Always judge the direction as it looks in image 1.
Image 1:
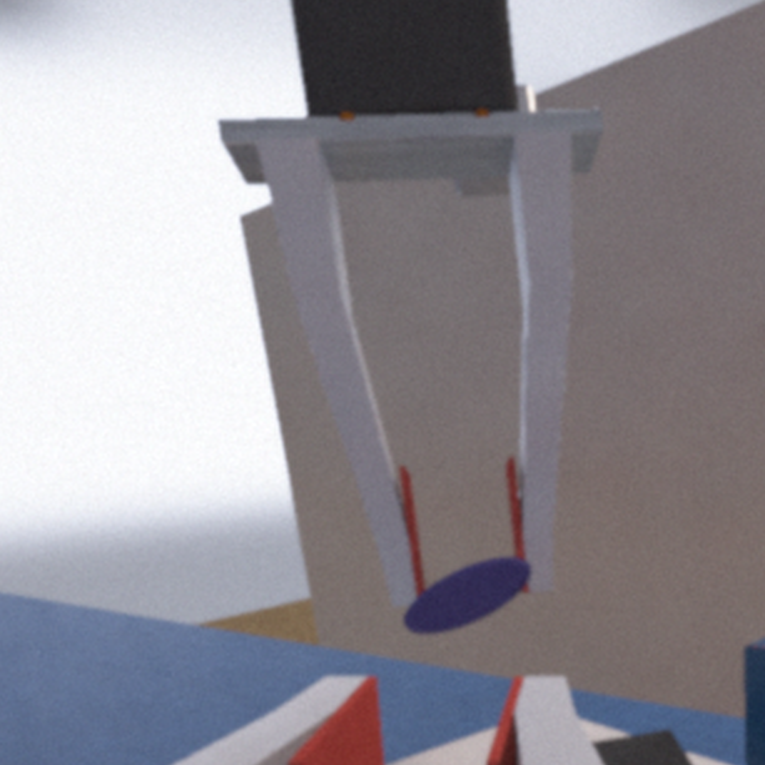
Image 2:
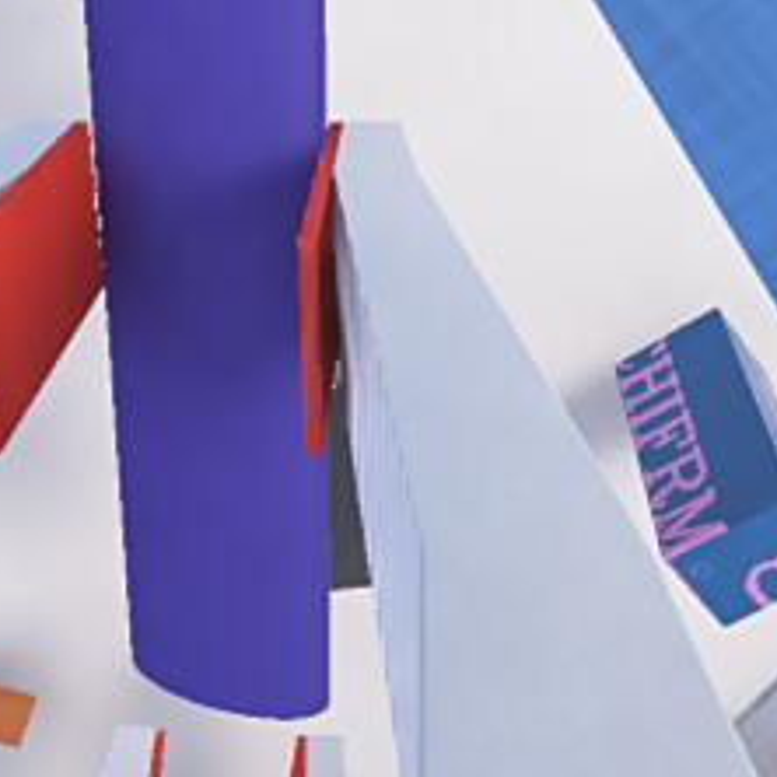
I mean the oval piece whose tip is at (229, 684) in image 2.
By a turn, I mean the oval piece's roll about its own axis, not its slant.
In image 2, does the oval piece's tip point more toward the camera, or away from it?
Away
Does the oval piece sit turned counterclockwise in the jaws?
Yes
